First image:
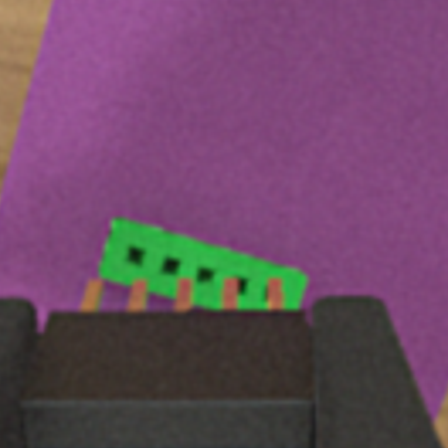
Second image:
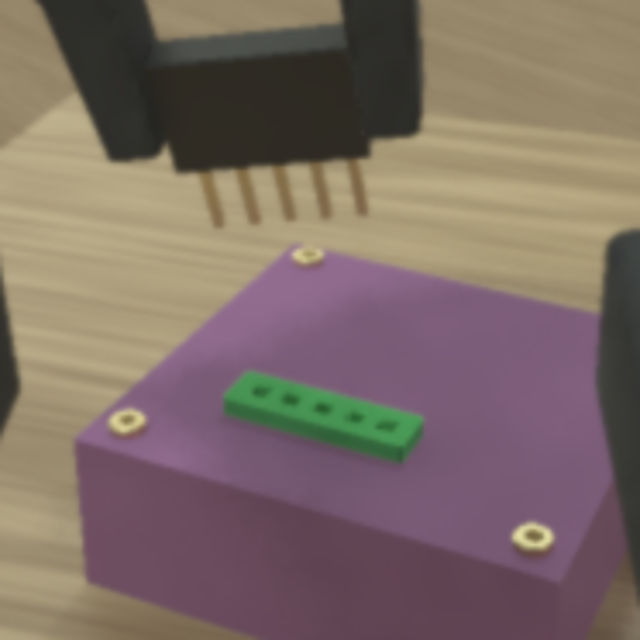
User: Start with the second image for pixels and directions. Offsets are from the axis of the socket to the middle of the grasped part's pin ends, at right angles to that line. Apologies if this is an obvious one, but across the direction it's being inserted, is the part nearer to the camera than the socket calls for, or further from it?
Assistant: further
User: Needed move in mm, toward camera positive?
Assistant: 6 mm
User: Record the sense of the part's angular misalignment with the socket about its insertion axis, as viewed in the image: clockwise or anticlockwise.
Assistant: anticlockwise
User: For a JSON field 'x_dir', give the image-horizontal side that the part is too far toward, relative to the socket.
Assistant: left
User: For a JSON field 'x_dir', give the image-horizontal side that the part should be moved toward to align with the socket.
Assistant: right
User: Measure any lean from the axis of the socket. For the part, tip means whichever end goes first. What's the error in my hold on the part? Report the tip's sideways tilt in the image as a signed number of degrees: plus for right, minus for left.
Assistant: 11°
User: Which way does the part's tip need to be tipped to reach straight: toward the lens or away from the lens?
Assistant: Toward the lens, by 13°.
